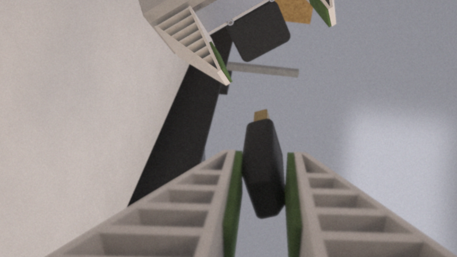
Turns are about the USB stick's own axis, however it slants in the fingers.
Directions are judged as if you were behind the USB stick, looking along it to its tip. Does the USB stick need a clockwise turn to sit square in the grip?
yes
